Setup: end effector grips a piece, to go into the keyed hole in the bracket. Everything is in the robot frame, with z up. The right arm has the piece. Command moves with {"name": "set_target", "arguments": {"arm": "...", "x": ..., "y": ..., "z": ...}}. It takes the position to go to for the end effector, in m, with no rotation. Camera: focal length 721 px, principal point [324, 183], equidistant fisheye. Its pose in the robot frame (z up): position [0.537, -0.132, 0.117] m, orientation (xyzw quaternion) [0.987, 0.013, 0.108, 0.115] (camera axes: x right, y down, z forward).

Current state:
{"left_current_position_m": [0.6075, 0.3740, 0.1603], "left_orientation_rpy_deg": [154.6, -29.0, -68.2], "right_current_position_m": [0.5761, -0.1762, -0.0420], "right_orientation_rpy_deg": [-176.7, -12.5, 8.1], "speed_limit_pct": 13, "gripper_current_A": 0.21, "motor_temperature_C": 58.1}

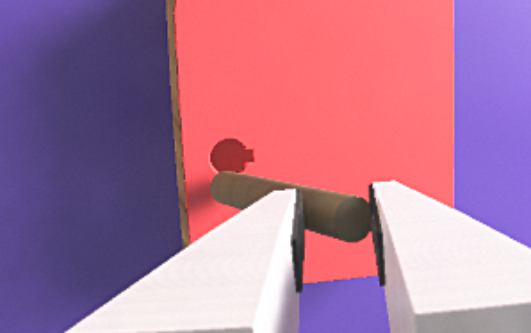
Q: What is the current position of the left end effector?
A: [0.6075, 0.3740, 0.1603]
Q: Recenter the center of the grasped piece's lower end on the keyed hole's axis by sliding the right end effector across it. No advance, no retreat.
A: {"name": "set_target", "arguments": {"arm": "right", "x": 0.5773, "y": -0.1675, "z": -0.0420}}
